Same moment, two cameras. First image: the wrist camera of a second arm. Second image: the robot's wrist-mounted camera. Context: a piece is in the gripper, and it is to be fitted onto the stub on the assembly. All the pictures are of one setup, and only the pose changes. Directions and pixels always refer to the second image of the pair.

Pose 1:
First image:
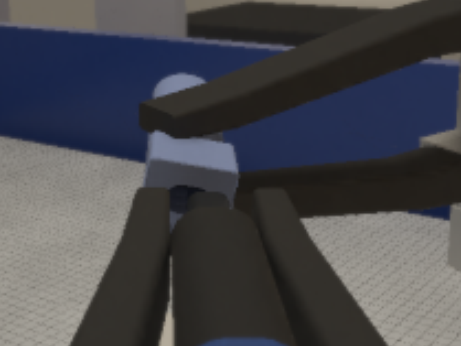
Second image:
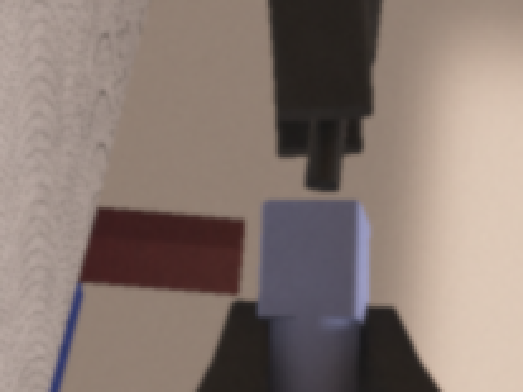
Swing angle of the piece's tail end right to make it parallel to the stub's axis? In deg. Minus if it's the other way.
-4.7
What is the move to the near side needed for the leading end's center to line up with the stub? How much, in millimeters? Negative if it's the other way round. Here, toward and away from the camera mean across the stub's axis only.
4
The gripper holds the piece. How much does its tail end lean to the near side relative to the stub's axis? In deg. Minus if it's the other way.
1.1
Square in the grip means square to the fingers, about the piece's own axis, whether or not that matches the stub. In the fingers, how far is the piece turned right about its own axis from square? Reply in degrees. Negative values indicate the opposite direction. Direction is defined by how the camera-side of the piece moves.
-11.5
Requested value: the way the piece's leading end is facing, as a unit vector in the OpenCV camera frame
[0.03, -0.98, 0.21]

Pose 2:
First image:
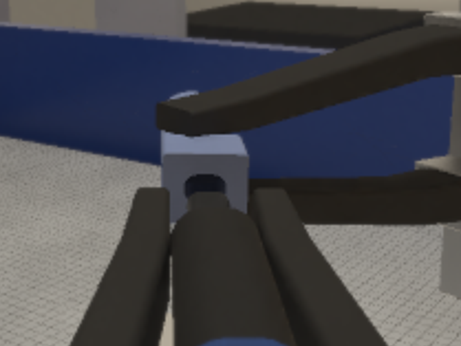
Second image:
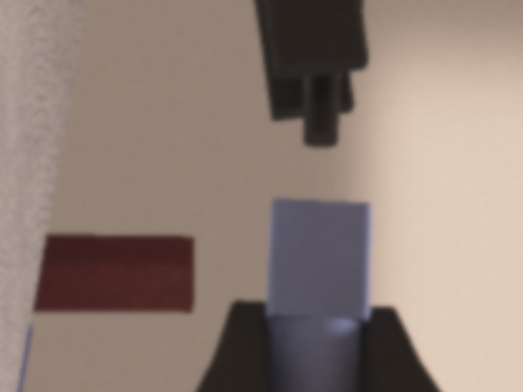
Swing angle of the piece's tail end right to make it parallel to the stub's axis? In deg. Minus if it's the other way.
0.0
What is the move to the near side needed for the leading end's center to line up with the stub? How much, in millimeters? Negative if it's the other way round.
0
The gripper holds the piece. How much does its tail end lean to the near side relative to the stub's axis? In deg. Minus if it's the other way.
0.0
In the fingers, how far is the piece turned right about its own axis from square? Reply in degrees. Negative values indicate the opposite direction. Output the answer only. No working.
0.0
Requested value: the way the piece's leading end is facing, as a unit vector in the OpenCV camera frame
[0.03, -0.98, 0.21]

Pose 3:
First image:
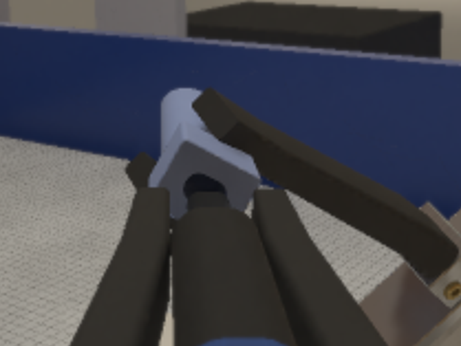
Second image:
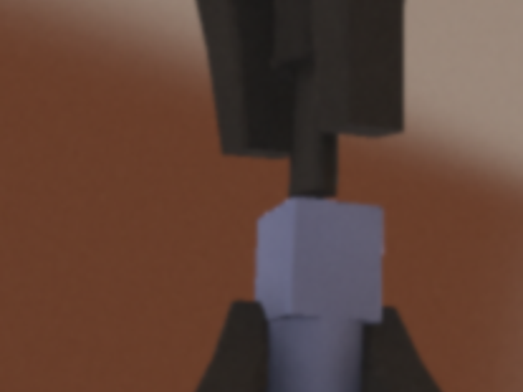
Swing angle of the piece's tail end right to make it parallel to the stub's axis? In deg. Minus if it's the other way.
0.0
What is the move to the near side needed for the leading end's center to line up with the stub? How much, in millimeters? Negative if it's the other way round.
2
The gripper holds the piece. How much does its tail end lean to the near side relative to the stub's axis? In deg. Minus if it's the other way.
0.0
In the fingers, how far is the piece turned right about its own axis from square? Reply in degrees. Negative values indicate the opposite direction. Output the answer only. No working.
16.7
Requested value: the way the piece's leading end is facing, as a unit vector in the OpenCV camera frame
[0.03, -0.98, 0.21]

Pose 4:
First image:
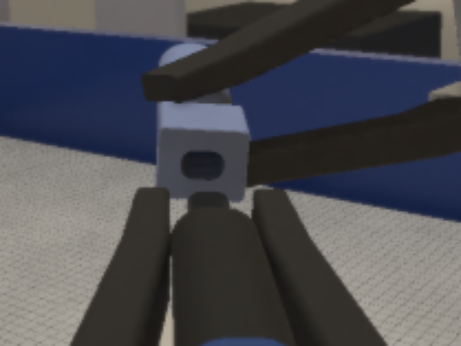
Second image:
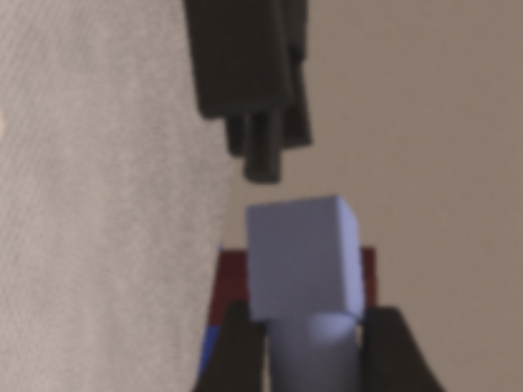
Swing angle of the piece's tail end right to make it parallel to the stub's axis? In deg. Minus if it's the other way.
-6.0
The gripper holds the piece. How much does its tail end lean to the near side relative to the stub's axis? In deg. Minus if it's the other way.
1.2
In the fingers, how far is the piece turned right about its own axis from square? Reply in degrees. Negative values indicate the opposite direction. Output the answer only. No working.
-14.2
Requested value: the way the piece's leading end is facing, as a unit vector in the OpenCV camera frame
[-0.07, -0.97, 0.23]

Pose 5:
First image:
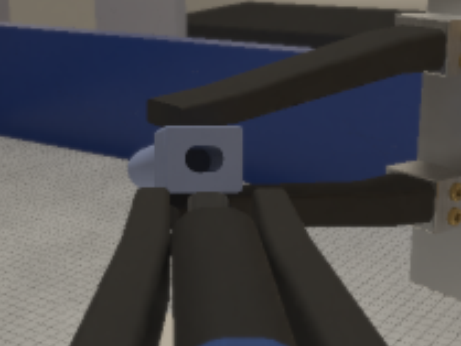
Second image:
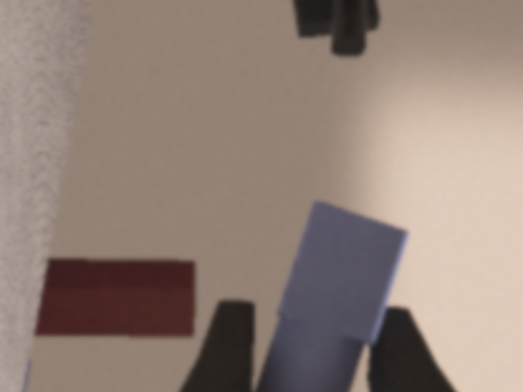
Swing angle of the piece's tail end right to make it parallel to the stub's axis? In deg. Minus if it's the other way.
16.9
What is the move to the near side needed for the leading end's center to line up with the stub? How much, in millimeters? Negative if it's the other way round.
0
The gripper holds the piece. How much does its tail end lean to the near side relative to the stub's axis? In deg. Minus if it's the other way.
-6.5
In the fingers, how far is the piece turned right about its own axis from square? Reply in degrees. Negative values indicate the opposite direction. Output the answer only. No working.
-1.2
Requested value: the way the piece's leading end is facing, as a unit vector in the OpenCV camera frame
[0.32, -0.94, 0.11]

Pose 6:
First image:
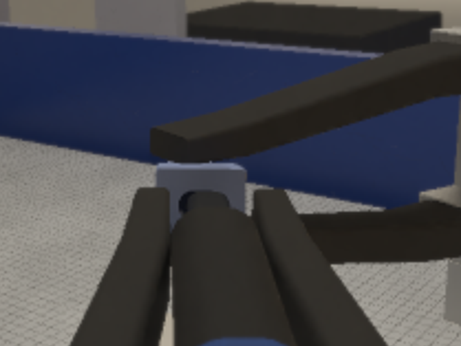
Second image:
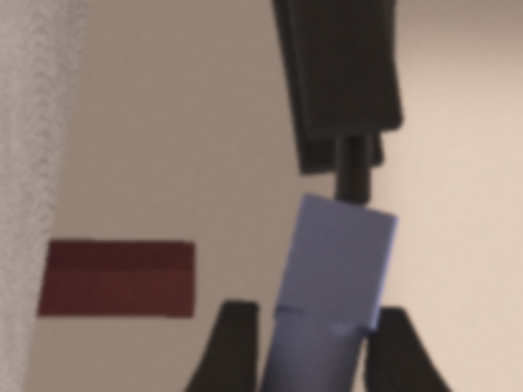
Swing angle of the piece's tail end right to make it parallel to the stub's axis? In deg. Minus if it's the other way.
11.5
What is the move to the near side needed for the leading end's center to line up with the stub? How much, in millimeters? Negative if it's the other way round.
1
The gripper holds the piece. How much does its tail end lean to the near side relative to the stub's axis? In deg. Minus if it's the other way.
1.6
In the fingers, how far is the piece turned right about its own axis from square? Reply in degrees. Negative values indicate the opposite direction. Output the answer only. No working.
0.0
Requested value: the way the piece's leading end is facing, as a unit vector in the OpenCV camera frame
[0.23, -0.95, 0.22]
